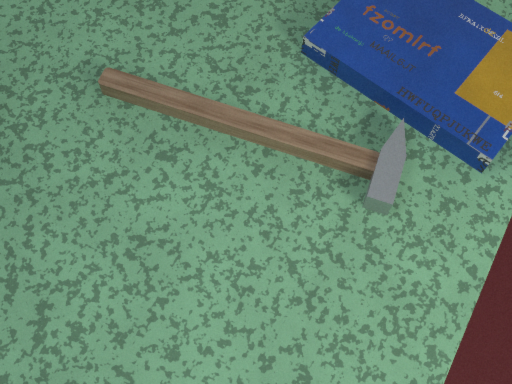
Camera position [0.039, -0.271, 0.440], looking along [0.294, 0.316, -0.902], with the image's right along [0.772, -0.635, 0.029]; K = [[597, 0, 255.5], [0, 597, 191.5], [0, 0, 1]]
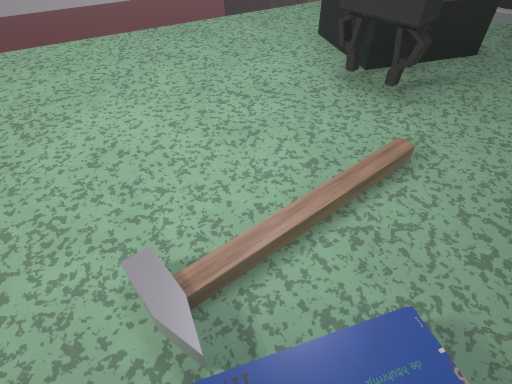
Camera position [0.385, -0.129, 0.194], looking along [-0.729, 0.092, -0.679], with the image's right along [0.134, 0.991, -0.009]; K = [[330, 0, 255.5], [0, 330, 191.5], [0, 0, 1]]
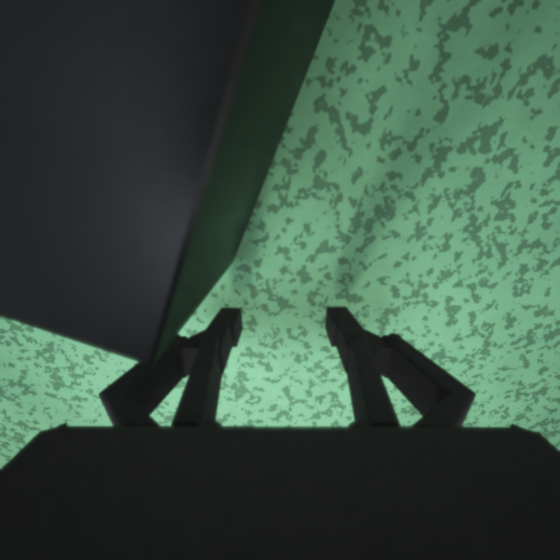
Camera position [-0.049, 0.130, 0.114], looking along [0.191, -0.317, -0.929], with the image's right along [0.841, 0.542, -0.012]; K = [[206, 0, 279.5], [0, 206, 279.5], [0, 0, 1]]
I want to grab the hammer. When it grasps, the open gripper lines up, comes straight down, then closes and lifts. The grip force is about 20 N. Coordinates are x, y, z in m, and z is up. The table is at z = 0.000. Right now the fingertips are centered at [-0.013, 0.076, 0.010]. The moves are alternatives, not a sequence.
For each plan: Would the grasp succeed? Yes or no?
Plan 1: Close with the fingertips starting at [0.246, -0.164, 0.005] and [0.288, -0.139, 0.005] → Yes
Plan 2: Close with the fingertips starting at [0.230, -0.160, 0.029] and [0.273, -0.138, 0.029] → No
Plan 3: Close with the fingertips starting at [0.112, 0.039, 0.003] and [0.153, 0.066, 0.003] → No
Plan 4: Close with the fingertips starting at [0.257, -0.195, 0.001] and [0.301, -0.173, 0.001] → No
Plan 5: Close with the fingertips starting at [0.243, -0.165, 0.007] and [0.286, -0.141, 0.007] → Yes
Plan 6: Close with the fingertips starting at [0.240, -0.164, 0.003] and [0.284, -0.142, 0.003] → Yes
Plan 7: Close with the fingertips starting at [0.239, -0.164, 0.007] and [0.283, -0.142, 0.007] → Yes
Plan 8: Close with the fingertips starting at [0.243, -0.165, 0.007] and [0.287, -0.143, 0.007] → Yes
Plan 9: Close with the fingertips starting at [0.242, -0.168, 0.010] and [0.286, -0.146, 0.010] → Yes
